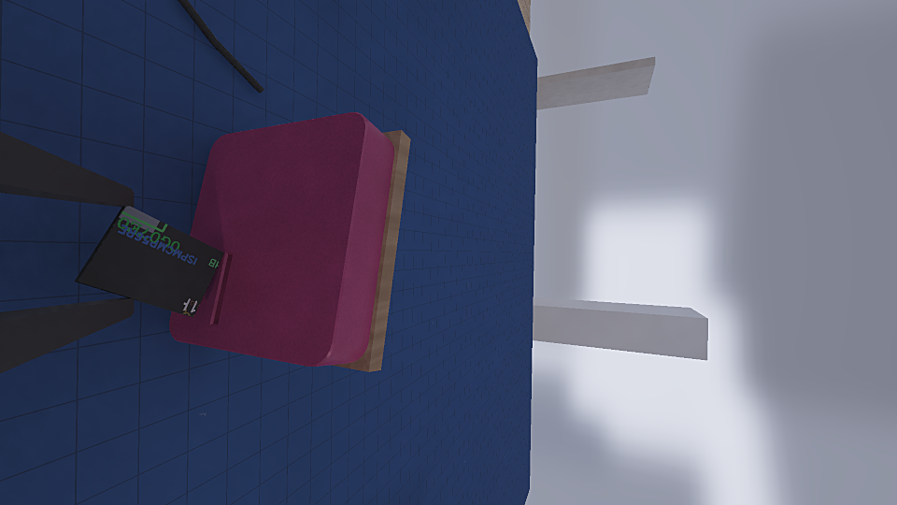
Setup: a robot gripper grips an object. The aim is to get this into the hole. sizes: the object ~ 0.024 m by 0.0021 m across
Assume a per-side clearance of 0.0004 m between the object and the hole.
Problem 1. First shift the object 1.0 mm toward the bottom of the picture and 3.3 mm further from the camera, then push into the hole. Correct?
No. That move goes the wrong way. Swing the object's rear end 14° toward the bottom of the picture, pivoting on its leading end. Shift the object 1.0 mm toward the bottom of the picture and 3.3 mm nearer to the camera. Then push it straight in.
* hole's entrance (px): [221, 288]
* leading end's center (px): [208, 283]
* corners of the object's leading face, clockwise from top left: [220, 253], [224, 253], [194, 317], [190, 316]
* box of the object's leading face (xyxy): [190, 253, 224, 317]
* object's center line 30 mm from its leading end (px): [109, 244]
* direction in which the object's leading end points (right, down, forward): [0.37, 0.44, 0.82]
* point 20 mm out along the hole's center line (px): [158, 280]
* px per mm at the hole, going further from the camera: 1.9
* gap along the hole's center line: 3.0 mm
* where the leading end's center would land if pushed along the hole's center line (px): [216, 284]
